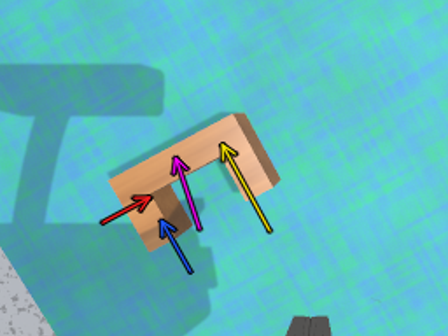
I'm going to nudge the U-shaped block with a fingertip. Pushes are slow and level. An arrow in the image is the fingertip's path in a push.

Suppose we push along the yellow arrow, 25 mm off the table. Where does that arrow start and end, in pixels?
From (269, 230) to (222, 145)

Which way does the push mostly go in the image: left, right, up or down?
up

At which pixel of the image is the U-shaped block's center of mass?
(194, 172)

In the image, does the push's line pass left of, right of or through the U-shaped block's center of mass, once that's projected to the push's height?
Right of it

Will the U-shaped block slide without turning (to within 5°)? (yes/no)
no
